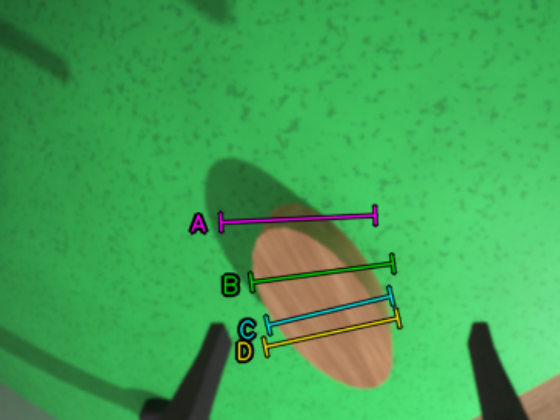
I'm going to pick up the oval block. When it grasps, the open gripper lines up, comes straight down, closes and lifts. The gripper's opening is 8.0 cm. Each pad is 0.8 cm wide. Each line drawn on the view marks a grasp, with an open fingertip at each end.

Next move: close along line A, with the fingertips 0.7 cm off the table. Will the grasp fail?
Yes.
